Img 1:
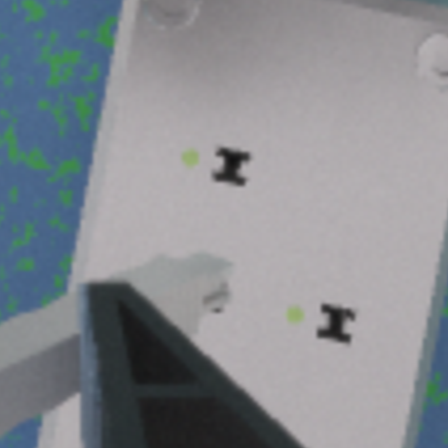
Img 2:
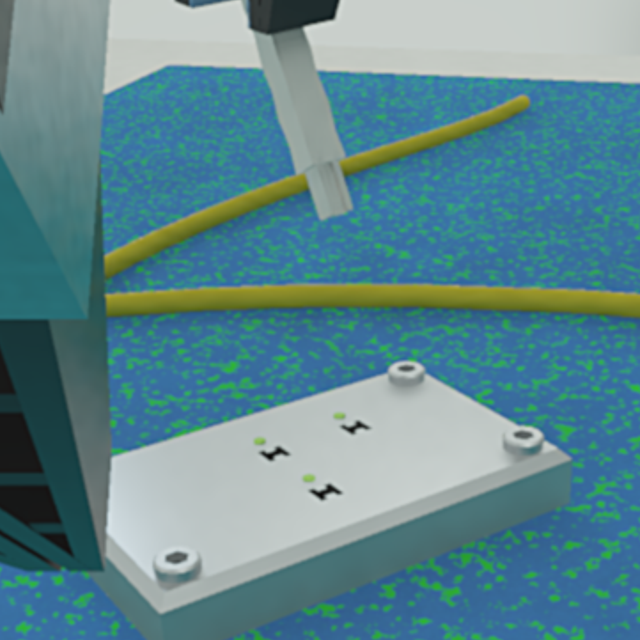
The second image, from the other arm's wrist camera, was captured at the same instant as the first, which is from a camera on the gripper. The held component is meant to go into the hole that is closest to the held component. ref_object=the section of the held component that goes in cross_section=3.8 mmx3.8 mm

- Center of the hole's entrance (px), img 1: [231, 166]
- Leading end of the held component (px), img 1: [216, 275]
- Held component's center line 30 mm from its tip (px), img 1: [46, 356]
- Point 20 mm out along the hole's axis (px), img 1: [231, 221]
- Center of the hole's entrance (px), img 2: [355, 427]
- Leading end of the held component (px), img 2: [336, 214]
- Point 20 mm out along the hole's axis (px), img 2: [350, 311]
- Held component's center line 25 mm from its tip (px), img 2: [283, 47]
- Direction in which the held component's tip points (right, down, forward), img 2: [0.31, 0.94, 0.13]
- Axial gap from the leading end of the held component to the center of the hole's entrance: 34.9 mm
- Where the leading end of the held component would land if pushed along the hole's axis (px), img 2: [345, 425]
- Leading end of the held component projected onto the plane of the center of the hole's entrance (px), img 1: [218, 171]
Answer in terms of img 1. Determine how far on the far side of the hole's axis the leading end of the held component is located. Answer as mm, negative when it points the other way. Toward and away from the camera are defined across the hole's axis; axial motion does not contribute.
0.7
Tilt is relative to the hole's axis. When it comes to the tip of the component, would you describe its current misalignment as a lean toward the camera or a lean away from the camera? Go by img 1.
Away
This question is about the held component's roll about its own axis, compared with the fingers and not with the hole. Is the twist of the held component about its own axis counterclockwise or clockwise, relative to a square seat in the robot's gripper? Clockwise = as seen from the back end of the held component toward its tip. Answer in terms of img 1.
Clockwise
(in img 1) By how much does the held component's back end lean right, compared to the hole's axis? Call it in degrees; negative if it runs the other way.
-28
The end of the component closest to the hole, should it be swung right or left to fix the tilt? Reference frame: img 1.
It should be swung left.
